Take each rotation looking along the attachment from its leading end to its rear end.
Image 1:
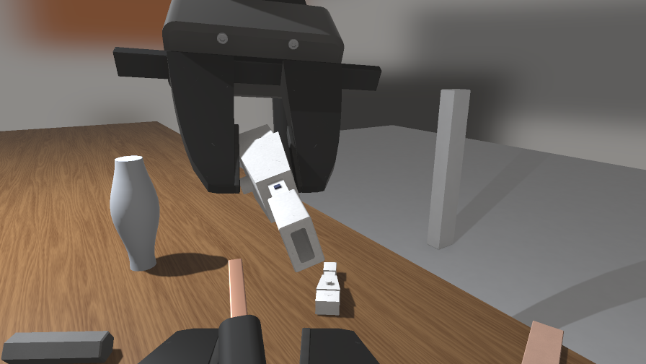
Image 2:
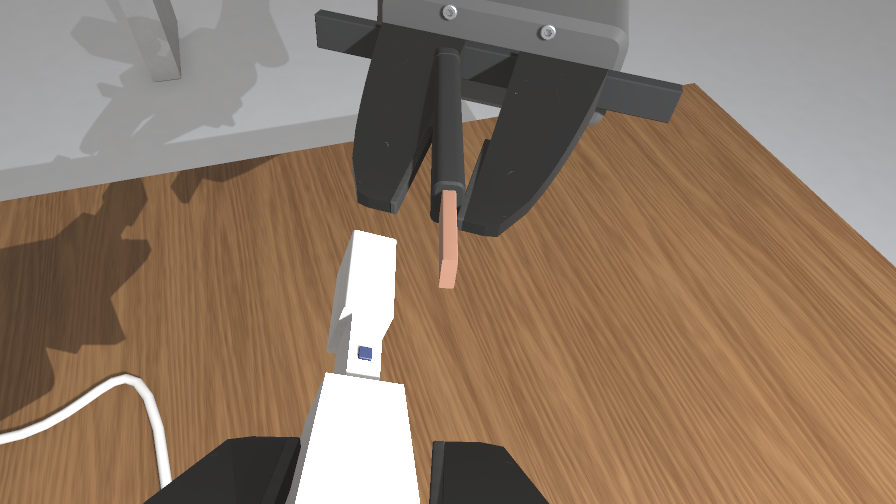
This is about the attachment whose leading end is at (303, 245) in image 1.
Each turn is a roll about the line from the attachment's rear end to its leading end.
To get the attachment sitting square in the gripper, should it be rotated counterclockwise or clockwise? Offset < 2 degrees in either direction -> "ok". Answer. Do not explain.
Clockwise
